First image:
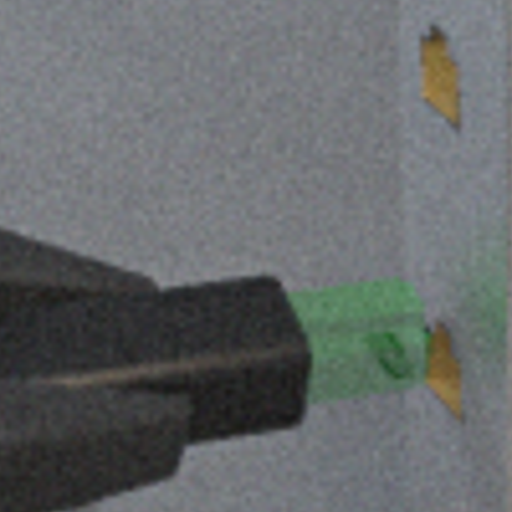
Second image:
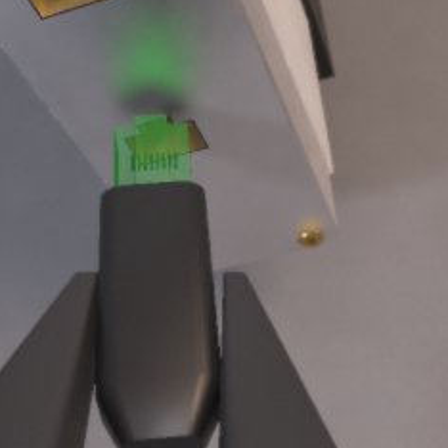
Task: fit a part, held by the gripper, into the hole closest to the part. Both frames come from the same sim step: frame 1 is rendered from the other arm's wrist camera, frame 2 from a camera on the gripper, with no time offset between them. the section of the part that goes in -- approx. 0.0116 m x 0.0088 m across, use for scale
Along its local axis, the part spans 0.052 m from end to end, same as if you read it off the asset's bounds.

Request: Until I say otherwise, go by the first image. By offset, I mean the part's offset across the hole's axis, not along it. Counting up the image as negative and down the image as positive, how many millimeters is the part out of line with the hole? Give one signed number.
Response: -5 mm
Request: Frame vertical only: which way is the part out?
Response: Toward the top
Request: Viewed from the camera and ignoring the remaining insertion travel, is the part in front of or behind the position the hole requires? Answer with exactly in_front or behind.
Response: in_front
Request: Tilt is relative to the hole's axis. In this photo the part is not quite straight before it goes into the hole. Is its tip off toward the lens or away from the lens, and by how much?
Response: Away from the lens, 3°
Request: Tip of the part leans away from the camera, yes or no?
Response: Yes
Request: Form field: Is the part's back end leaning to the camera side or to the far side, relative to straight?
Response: The back end leans 3° to the camera side.
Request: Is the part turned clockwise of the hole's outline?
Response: Yes.
